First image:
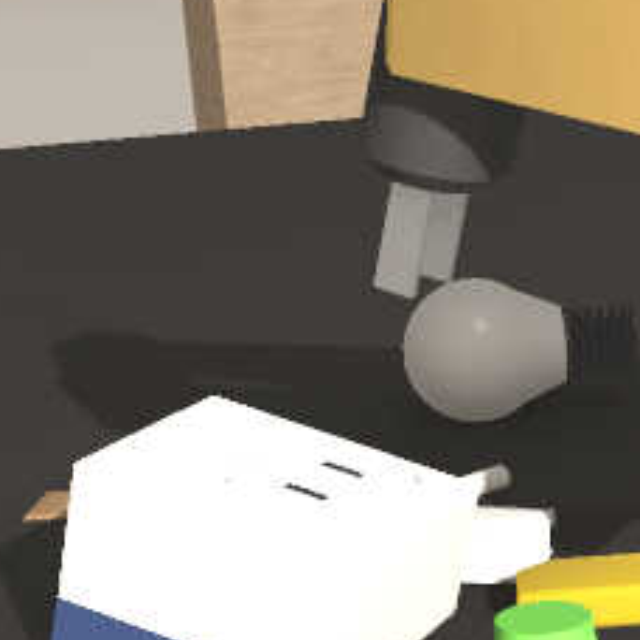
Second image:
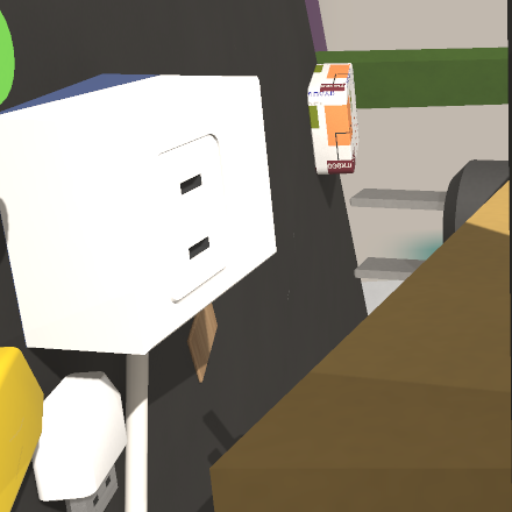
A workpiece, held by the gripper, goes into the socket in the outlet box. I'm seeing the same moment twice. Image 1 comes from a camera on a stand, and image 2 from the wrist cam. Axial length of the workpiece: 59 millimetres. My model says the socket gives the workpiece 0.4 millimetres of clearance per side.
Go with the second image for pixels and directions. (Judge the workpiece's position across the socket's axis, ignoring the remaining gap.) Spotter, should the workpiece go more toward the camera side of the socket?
No
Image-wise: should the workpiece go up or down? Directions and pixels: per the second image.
Up
